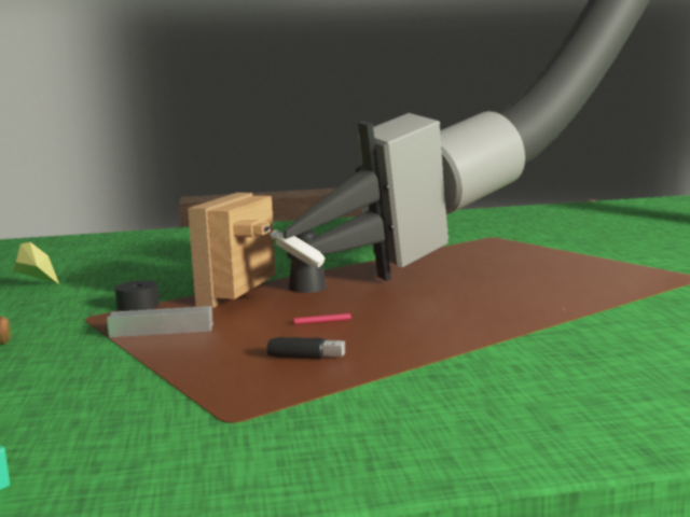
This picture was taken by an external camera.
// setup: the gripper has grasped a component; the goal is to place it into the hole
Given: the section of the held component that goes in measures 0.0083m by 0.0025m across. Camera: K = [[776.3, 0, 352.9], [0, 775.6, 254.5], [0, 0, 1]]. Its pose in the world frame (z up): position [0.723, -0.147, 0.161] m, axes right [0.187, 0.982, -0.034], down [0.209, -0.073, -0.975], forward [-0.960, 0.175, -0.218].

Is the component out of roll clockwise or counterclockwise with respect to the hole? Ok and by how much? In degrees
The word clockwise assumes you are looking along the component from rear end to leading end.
Hard to tell from this view: somewhere between 0.0° and 44.0° counterclockwise. A closer look or another angle would help.
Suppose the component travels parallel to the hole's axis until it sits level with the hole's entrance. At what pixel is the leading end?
[266, 232]
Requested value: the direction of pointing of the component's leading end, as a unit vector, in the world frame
[-0.51, -0.73, 0.46]
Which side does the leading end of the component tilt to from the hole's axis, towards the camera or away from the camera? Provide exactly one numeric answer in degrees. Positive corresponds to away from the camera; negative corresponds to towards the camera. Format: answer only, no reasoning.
-0.3
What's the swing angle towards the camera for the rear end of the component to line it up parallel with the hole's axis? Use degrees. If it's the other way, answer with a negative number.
0.3
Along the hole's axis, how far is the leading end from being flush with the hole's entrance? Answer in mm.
5 mm
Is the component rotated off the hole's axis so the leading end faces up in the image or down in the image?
Up
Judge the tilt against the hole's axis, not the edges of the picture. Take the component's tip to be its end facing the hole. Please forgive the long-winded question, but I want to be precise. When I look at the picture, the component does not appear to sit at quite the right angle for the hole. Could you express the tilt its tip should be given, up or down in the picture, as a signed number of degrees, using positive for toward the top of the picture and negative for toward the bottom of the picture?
-28.2°
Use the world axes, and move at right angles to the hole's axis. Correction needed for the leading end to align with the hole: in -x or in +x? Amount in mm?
0 mm
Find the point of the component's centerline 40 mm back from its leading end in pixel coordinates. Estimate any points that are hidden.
[317, 260]
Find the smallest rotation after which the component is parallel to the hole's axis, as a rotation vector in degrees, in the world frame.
[24, -13, 5]
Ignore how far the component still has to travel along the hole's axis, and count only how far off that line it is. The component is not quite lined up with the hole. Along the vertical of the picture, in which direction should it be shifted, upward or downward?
Upward
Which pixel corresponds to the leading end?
[272, 232]
